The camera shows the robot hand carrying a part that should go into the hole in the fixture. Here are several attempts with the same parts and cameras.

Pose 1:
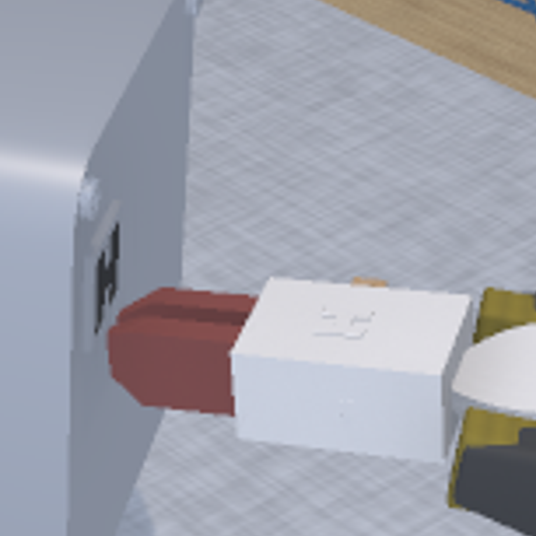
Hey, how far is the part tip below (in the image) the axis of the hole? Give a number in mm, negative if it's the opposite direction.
+9.1

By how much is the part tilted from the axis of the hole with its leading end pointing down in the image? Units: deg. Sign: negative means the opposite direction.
+4

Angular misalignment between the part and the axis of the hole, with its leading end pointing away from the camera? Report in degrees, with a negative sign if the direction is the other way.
+8

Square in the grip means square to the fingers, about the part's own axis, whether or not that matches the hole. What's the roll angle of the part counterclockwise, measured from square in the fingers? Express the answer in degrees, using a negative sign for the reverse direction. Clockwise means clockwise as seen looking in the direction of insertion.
-1

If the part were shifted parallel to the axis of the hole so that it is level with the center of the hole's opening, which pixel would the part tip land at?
[85, 336]

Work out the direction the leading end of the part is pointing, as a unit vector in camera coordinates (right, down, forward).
[-0.89, -0.08, 0.45]

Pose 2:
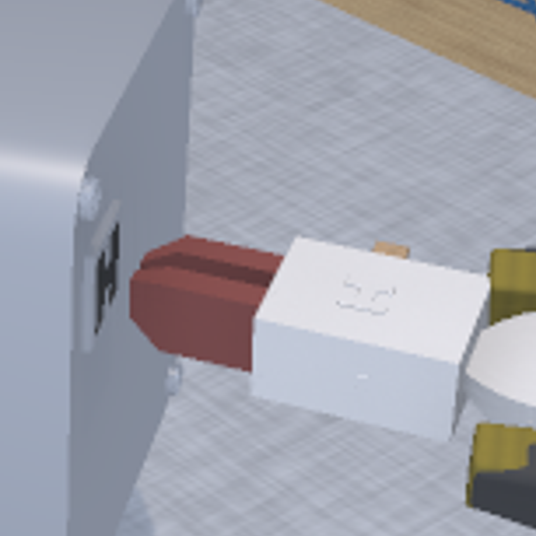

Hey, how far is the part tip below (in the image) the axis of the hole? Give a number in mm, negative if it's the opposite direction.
+0.5

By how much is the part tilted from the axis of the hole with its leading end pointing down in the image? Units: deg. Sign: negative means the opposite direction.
-3

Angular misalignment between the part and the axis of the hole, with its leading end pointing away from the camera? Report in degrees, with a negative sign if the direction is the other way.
+5

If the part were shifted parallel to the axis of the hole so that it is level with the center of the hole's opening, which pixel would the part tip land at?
[102, 279]

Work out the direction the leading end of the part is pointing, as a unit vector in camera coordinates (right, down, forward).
[-0.89, -0.20, 0.40]

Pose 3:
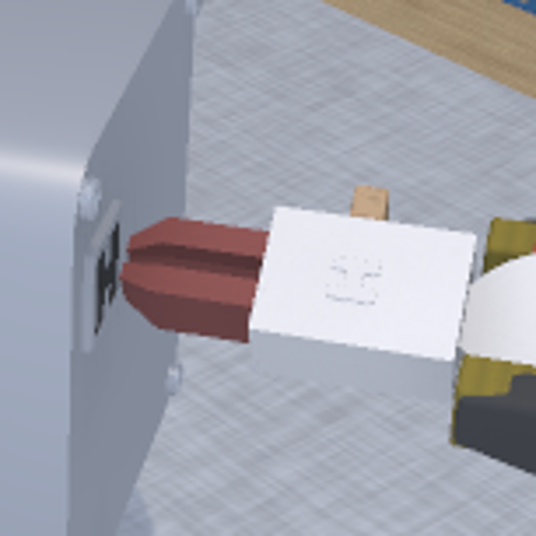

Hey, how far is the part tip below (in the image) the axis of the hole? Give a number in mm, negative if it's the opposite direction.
-1.7

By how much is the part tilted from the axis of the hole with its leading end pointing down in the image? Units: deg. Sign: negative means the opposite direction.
0

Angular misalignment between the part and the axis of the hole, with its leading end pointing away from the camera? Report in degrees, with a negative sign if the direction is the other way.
0

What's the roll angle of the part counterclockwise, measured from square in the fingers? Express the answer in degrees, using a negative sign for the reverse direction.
+19

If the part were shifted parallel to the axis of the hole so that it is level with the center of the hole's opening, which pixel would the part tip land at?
[108, 264]

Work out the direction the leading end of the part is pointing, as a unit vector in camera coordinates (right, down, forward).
[-0.93, -0.15, 0.33]

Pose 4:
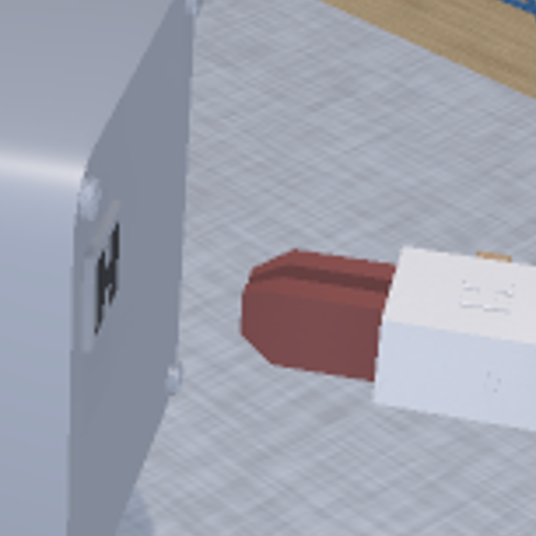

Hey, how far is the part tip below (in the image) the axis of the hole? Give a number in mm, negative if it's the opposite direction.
+0.2

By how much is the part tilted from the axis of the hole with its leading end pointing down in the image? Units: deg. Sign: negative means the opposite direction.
0

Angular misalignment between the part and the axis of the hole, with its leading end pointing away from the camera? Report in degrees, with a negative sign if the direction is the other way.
0

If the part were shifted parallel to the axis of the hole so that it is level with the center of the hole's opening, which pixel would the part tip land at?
[107, 278]

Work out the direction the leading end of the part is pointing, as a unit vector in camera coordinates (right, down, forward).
[-0.93, -0.15, 0.33]
